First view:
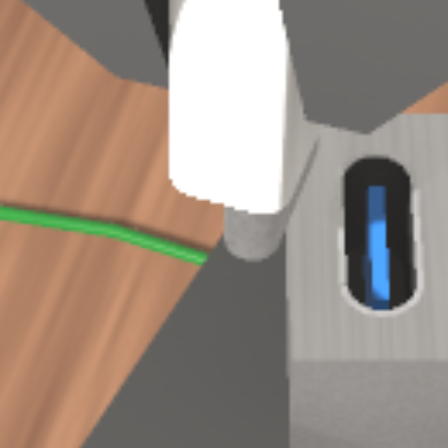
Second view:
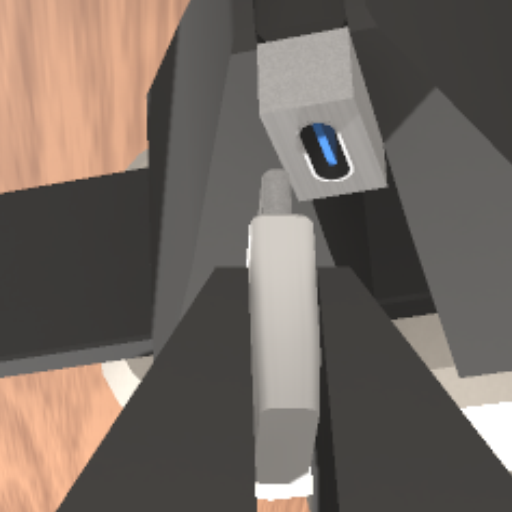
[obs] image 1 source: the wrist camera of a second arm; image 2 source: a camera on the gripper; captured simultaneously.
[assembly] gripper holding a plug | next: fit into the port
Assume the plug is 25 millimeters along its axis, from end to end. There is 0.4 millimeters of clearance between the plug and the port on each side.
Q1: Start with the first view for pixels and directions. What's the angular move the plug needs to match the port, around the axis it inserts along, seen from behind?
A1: 19 degrees counterclockwise
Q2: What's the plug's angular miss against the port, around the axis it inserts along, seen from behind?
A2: 19 degrees clockwise
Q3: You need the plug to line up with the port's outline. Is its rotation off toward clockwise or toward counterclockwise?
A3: It's off toward clockwise.
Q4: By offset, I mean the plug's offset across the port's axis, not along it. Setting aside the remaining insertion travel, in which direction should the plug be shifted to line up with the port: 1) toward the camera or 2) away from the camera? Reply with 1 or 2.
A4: 2
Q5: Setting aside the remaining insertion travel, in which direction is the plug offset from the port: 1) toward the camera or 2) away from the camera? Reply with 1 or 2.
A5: 1
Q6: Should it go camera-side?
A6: No.
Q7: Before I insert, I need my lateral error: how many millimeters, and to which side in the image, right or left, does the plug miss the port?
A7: 5.0 mm, left
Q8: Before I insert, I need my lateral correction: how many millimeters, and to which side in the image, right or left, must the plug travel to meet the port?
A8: 5.0 mm, right
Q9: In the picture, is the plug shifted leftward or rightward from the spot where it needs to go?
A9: It's shifted leftward.
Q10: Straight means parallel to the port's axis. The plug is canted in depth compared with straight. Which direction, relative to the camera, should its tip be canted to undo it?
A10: Away from the camera
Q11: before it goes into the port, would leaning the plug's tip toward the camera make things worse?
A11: yes
